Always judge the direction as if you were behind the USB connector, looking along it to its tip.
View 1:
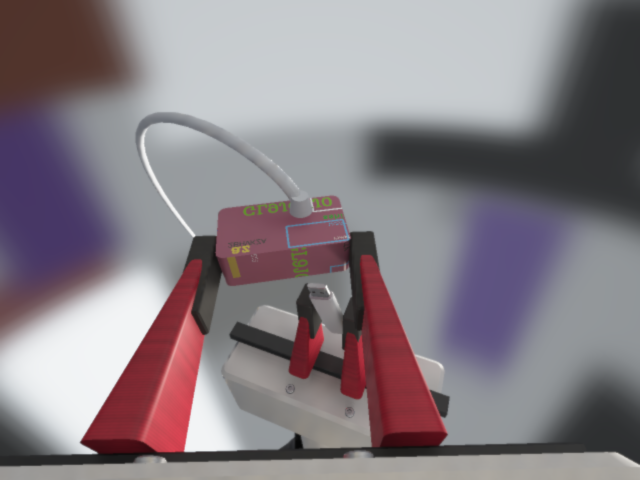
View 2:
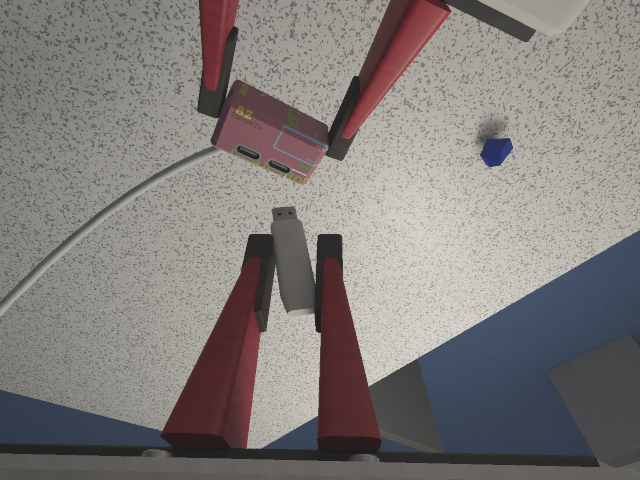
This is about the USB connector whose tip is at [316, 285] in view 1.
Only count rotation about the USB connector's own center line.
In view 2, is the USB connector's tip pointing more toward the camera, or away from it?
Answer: away
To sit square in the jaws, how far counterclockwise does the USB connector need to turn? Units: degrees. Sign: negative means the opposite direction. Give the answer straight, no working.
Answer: 6.7
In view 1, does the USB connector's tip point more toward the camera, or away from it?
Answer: toward
